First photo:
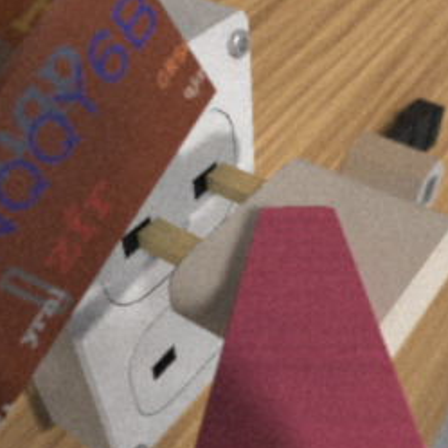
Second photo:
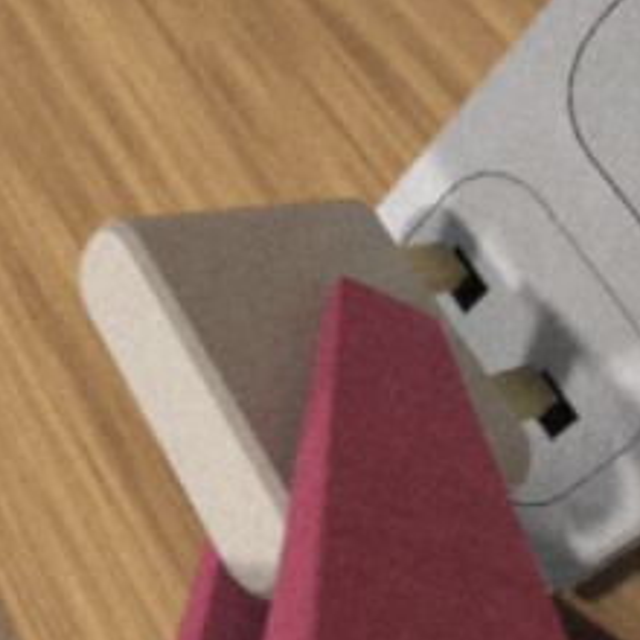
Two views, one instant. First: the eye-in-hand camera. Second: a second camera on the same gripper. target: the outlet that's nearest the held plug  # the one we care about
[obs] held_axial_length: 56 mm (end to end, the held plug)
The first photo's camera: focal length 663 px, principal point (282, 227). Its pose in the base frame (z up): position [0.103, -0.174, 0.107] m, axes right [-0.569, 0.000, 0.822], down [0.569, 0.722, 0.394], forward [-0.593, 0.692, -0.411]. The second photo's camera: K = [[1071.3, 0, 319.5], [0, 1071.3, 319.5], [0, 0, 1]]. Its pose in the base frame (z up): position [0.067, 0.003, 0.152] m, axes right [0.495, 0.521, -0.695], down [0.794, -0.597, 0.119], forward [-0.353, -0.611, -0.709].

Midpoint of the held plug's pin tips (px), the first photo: (182, 202)
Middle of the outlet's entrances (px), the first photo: (173, 207)
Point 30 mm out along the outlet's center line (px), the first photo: (288, 266)
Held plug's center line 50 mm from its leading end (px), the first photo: (385, 296)
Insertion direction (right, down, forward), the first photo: [-0.82, -0.39, 0.41]
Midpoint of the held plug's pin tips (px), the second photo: (493, 325)
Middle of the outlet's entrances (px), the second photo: (503, 340)
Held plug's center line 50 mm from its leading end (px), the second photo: (217, 392)
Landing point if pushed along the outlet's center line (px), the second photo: (494, 325)
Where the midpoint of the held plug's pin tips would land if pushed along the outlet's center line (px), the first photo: (181, 201)

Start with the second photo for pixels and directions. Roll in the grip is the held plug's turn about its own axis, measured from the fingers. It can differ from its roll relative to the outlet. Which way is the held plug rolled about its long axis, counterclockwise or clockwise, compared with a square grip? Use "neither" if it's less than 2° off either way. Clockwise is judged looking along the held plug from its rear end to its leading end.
neither

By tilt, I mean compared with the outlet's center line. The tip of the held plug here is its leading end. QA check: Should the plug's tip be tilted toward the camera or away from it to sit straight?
The tip should be tilted 2° away from the camera.

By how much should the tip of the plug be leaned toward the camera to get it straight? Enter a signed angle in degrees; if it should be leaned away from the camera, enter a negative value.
-2°

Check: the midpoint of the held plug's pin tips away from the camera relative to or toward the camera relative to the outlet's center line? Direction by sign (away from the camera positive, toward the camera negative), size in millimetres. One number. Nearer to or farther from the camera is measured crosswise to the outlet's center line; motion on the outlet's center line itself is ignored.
1.0

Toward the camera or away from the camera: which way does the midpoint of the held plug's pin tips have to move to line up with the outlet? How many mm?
Toward, 1.0 mm
